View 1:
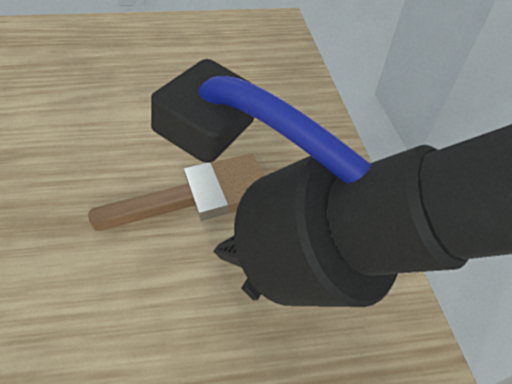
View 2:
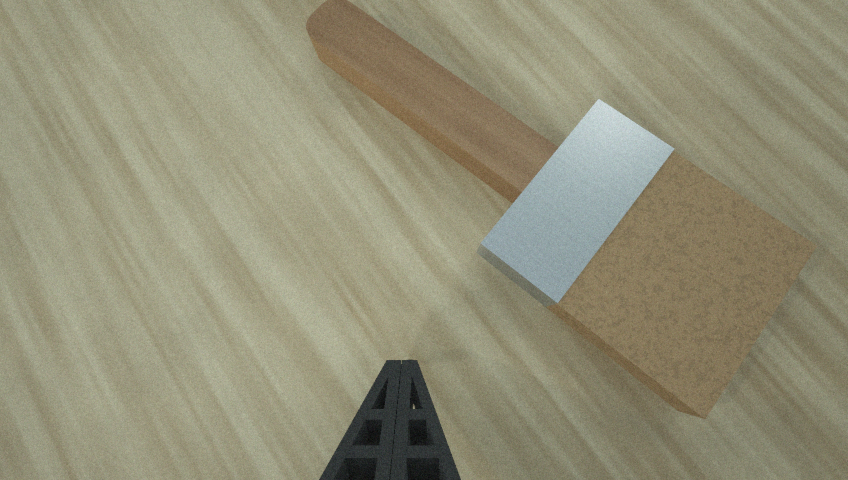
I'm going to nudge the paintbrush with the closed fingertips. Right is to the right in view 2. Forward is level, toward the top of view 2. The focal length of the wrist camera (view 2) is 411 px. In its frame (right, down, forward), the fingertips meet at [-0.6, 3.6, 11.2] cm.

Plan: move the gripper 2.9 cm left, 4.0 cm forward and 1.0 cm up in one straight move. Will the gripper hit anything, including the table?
No
